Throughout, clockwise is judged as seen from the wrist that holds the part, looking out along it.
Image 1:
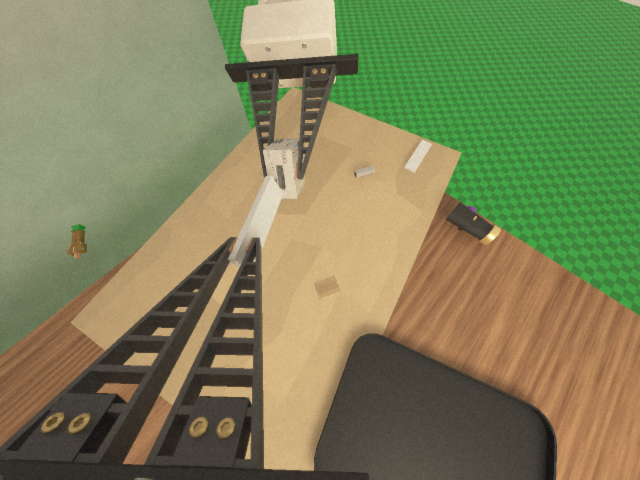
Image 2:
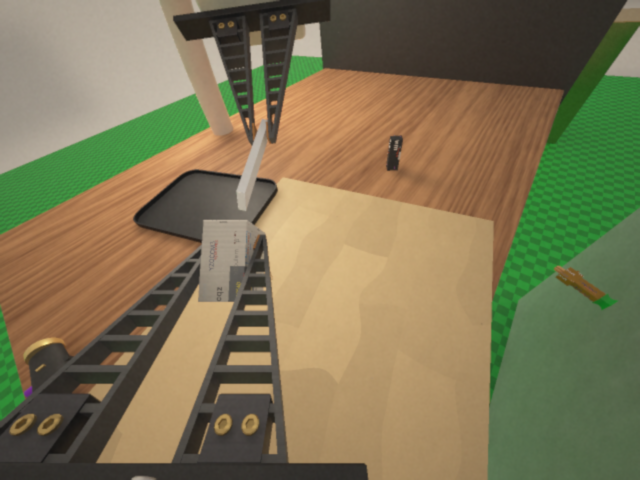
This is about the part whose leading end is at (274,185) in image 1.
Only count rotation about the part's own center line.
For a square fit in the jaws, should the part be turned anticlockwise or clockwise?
Clockwise

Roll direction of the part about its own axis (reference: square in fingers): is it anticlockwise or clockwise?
Anticlockwise
